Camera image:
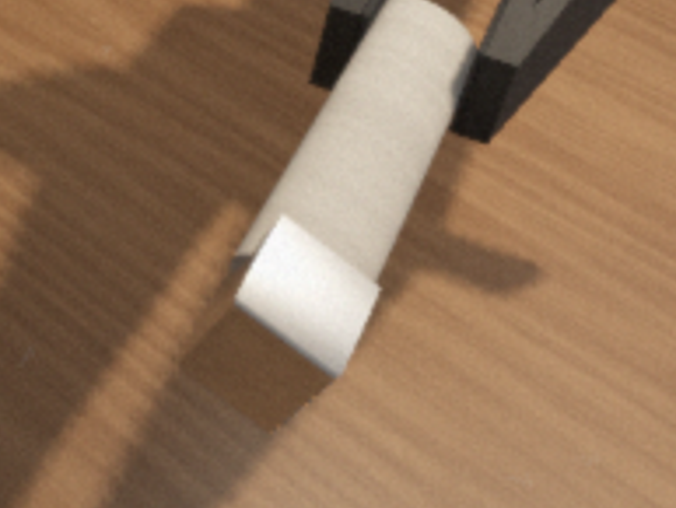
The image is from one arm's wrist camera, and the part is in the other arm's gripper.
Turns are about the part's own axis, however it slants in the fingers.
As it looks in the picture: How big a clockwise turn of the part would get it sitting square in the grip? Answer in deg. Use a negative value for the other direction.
-21
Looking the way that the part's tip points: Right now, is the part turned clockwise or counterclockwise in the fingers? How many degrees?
counterclockwise, 21°
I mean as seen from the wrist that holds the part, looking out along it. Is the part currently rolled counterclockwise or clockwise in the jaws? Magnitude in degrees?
counterclockwise, 21°
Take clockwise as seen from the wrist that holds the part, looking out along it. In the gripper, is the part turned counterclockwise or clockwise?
counterclockwise
